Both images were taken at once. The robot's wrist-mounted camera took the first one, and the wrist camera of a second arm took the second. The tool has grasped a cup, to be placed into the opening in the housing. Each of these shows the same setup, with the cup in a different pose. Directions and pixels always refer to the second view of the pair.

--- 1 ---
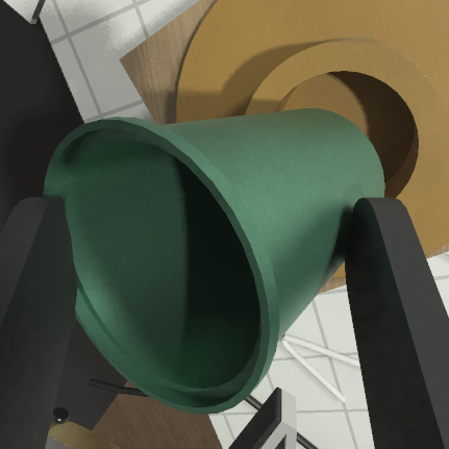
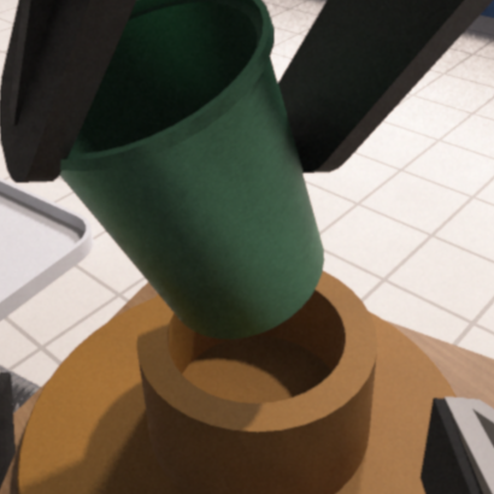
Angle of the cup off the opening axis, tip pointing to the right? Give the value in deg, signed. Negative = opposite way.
+17
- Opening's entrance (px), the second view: [255, 331]

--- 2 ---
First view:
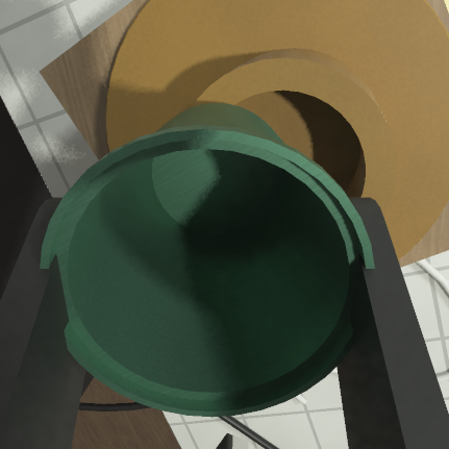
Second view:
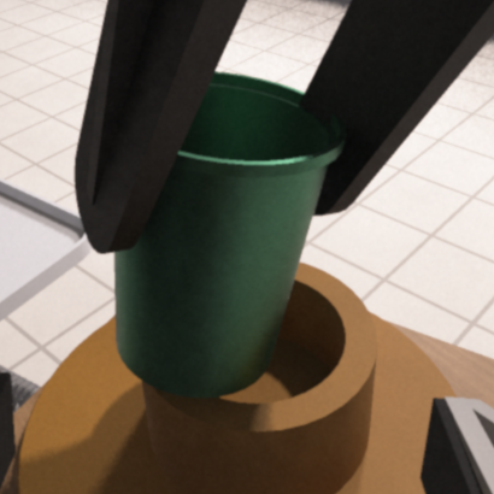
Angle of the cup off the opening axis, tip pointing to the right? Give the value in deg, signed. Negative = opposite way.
-10
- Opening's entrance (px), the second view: [255, 331]
